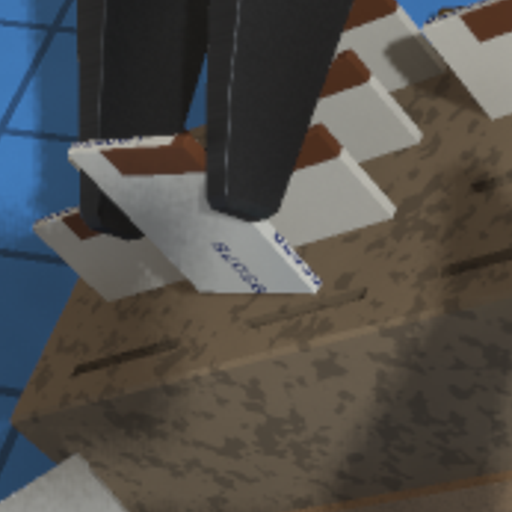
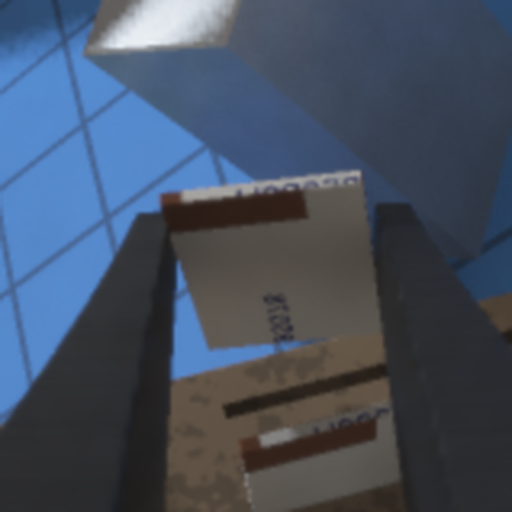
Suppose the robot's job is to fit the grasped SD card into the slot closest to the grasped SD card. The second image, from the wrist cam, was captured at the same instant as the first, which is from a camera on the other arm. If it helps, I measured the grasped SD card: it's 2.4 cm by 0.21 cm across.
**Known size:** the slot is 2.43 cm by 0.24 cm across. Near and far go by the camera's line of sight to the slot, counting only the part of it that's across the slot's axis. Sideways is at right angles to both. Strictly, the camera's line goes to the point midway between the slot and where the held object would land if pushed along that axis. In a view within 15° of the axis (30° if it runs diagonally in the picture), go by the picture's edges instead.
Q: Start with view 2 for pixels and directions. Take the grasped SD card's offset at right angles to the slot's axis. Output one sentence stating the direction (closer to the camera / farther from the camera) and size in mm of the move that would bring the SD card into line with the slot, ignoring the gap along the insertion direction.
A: Move it 3.4 mm closer to the camera.
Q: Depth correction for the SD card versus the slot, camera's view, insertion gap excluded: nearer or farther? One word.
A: nearer
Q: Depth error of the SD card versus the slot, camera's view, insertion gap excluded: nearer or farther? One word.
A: farther
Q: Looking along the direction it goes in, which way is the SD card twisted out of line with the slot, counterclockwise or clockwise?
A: It's twisted 13° clockwise out of line.
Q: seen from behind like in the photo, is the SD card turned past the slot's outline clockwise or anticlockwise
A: clockwise
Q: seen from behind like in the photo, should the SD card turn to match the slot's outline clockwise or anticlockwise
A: anticlockwise
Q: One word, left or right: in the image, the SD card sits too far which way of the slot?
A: left
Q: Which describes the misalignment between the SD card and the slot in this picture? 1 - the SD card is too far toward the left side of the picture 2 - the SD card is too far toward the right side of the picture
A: 1
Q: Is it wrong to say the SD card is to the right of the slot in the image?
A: Yes
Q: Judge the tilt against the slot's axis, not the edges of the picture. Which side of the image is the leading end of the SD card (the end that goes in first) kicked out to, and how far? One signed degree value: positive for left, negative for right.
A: -4°
